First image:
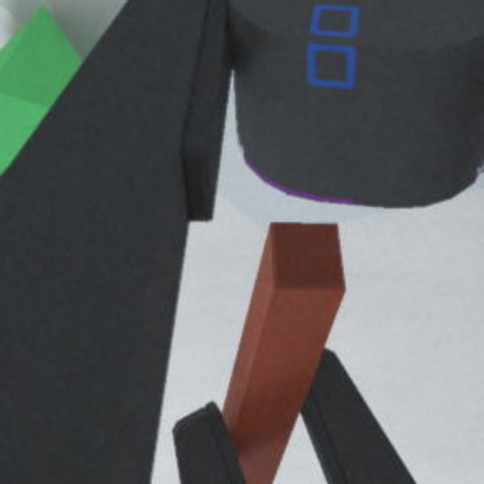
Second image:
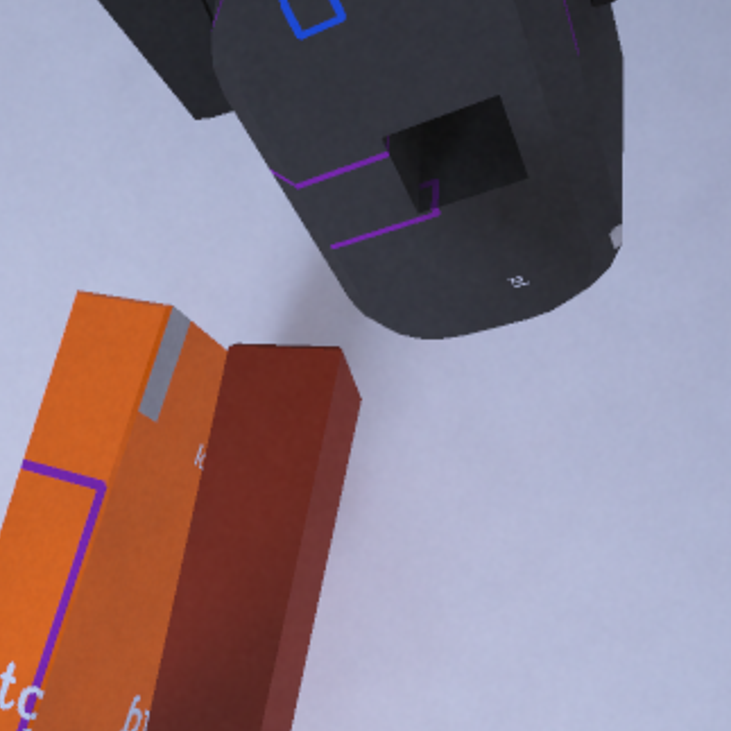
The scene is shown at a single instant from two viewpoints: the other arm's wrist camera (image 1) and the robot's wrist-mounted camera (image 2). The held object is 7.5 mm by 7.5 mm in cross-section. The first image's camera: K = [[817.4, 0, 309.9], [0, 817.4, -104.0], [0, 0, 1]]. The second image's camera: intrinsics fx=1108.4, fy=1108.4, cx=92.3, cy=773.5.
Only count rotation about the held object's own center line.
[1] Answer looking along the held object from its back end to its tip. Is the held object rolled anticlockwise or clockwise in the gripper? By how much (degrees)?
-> anticlockwise, 22°
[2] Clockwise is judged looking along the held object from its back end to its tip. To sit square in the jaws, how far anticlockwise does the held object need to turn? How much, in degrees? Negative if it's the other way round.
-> -22
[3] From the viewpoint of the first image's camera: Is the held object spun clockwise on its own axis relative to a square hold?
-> yes
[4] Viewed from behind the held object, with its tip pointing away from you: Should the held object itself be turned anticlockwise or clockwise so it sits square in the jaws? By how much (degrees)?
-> clockwise, 22°
